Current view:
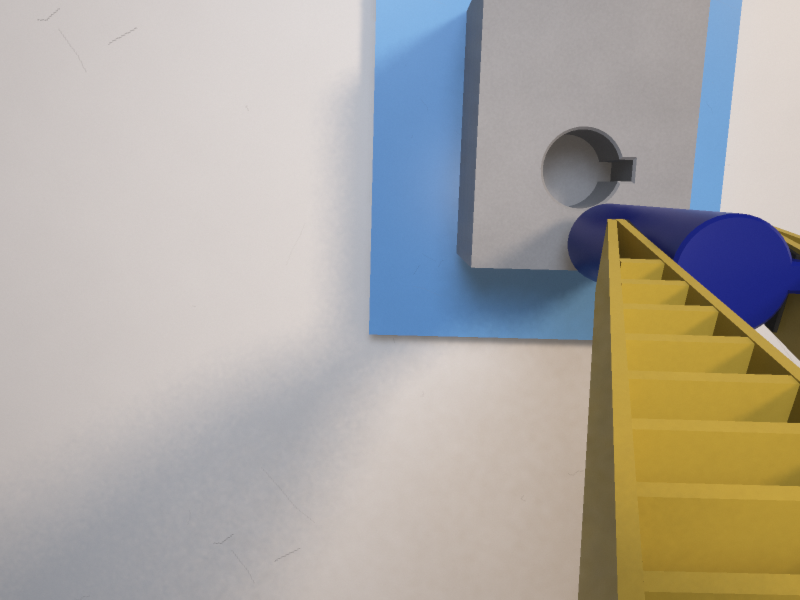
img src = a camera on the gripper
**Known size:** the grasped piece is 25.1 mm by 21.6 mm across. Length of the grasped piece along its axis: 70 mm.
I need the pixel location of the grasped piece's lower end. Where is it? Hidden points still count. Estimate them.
(606, 243)
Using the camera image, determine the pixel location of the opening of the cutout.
(582, 169)
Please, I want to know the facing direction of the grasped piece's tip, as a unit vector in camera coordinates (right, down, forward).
[-0.02, -0.17, 0.99]
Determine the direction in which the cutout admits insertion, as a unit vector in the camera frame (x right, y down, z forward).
[-0.02, -0.17, 0.99]
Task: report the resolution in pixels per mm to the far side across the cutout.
3.5
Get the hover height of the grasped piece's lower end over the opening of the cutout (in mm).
8 mm
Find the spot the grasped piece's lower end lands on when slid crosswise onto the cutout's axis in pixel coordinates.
(590, 168)
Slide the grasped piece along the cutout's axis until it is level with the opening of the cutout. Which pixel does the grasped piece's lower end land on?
(597, 240)
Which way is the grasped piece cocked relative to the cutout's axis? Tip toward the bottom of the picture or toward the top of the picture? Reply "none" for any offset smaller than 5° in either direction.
none
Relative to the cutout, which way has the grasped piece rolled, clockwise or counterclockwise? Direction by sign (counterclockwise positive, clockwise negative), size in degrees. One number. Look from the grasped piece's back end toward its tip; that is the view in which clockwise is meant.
0
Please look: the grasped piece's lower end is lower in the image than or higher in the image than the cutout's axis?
lower
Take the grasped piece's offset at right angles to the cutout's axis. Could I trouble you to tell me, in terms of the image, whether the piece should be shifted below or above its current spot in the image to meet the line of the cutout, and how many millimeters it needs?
Above, 20 mm
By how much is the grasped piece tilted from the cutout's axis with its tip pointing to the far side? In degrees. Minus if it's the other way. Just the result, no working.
0
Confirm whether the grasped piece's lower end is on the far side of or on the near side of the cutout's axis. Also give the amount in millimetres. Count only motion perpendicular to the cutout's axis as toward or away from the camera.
far side, 7 mm
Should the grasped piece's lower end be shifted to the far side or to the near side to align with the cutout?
near side
